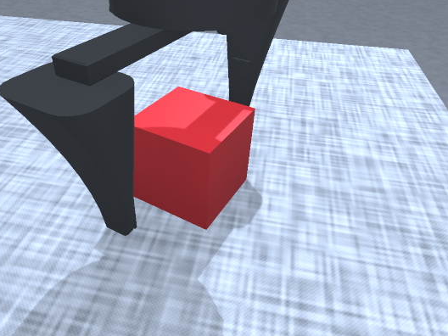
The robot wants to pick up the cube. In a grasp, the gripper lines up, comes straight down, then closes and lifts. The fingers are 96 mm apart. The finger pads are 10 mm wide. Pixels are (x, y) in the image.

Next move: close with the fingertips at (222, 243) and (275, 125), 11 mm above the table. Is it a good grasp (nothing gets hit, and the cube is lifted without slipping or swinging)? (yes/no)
no
